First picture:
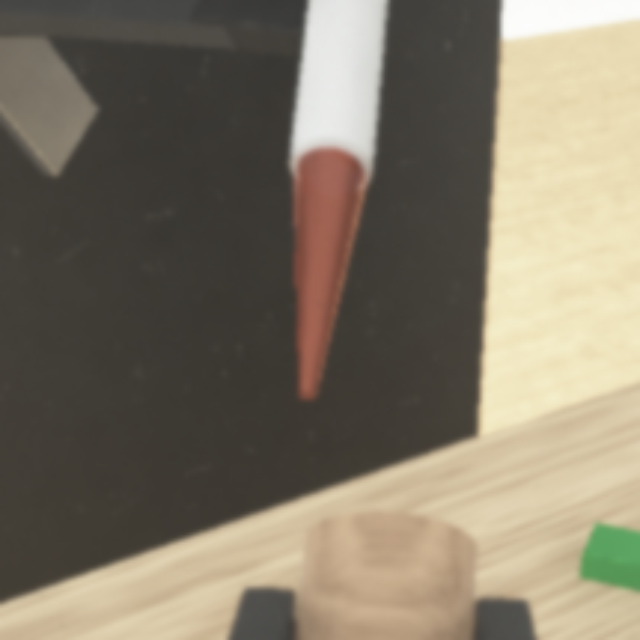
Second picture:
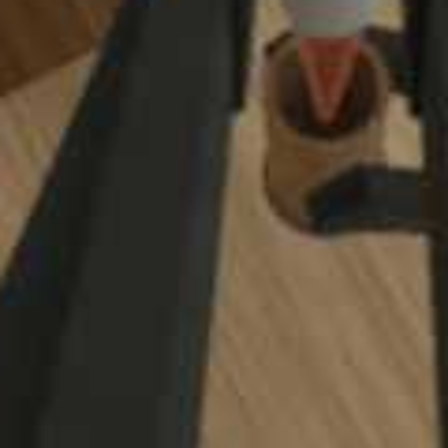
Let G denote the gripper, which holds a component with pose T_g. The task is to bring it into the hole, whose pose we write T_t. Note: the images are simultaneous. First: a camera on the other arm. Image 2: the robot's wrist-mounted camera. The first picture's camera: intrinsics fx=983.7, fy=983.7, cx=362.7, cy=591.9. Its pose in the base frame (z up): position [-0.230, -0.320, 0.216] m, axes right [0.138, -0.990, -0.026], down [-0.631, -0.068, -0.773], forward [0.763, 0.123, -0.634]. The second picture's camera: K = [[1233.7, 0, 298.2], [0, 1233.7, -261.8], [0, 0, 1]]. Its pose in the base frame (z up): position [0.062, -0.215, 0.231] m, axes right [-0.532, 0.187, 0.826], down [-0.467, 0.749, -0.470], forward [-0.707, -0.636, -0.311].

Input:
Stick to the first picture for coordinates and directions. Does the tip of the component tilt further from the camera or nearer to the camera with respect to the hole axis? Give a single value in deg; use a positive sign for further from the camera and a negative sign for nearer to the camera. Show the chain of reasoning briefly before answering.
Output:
Tip at [307, 395]
50 mm back along its center line: [335, 122]
If it were straight, that would be at [335, 122]
The difference has a component of 0.0 px further from the camera
At about 4.73 px/mm, that's 0.0 / 4.73 = 0.0 mm
Its tail end leans asin(0.0 / 50) = 0° that way
So: 0
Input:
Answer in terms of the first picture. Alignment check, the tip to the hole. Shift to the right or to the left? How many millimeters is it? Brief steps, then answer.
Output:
Tip at [307, 395], hole at [390, 545]
Gap along the axis ≈ 24.3 mm
Pushed straight in, it lands at [291, 550]
Its miss has a component of 99.0 px to the left
Scale that way ≈ 7.37 px/mm
Offset = 99.0 / 7.37 = 13.4 mm
So: right, 13.4 mm
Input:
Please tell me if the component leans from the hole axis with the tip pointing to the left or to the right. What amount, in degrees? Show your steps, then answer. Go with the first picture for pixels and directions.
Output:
Tip at [307, 395]
50 mm back along its center line: [335, 122]
If it were straight, that would be at [335, 122]
The difference has a component of 0.0 px to the right
At about 6.19 px/mm, that's 0.0 / 6.19 = 0.0 mm
Its tail end leans asin(0.0 / 50) = 0° that way
So: 0°
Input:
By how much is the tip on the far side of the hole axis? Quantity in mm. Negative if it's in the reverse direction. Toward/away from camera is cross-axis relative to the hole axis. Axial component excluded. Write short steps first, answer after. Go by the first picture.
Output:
The first picture: tip at [307, 395], hole at [390, 545]
The second picture: tip at [326, 113], hole at [326, 87]
Let g be the gap along the axis, d the offset away from the first picture's camera, and s the offset to the right in the first picture
s ≈ -13.4 mm
In the first picture it looks 21.0 mm out along the axis: 0.93 g - 0.36 d - 0.02 s = 21.0
In the second picture it looks 0.1 mm across the axis (right is positive): -0.93 d - 0.36 s = 0.1
Solving: g = 24.3 mm, d = 5.1 mm
So: 5.1
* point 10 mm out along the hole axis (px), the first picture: [395, 477]
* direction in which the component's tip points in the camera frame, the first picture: [-0.07, 0.95, -0.32]
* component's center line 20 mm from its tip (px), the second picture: [327, 59]
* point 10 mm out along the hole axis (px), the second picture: [327, 64]
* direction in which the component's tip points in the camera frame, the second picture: [0.01, 0.62, 0.78]
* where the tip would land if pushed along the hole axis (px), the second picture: [325, 167]
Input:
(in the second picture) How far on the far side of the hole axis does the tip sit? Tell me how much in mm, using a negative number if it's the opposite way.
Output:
-14.4
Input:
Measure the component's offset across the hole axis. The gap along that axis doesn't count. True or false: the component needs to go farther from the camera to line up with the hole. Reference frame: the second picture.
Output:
True
